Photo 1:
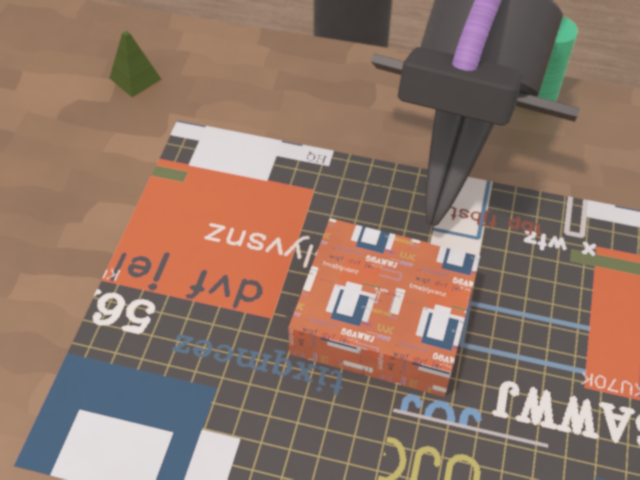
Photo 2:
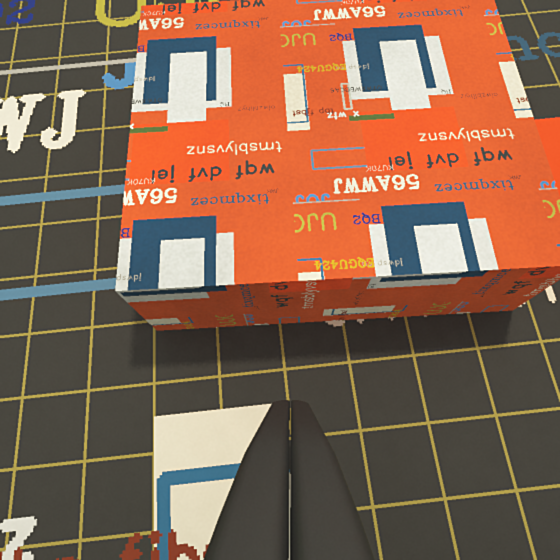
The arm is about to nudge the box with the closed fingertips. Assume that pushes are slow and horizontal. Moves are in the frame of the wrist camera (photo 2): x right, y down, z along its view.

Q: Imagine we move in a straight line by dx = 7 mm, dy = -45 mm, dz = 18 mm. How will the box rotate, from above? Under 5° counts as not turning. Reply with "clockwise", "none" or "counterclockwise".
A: none

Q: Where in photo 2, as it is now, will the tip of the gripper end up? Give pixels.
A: (316, 210)

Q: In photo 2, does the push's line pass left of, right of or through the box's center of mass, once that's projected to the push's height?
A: Through it
